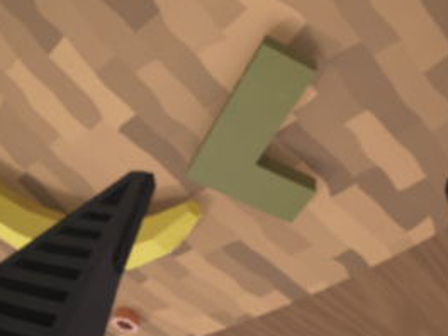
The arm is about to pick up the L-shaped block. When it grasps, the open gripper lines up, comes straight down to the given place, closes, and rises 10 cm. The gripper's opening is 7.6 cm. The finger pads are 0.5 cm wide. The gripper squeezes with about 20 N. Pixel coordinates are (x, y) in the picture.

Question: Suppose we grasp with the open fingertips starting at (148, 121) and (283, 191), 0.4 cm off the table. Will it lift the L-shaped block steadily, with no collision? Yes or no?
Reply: No
